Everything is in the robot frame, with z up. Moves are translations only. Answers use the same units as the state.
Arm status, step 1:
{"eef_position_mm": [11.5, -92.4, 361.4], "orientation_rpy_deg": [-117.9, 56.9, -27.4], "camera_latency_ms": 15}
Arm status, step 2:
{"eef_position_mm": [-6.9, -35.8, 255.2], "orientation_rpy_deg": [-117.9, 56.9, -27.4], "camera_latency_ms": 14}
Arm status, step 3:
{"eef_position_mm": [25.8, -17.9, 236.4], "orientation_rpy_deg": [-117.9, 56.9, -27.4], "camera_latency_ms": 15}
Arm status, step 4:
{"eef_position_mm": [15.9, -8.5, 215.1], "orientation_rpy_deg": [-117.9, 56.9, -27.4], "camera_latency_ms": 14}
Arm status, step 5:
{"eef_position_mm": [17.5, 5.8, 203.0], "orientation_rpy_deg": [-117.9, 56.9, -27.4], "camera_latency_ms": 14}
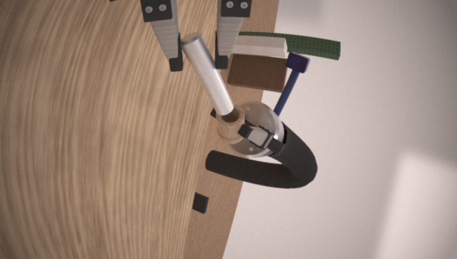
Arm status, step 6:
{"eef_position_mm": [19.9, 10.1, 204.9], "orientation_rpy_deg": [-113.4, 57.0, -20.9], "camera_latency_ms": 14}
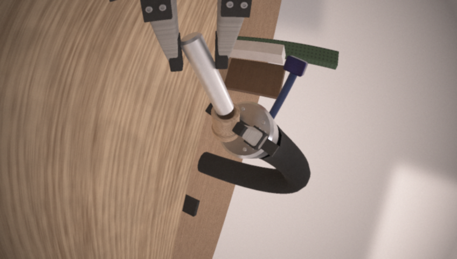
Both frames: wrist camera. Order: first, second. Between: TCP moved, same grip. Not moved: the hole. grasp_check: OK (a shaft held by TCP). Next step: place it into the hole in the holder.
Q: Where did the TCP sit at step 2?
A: [-6.9, -35.8, 255.2]
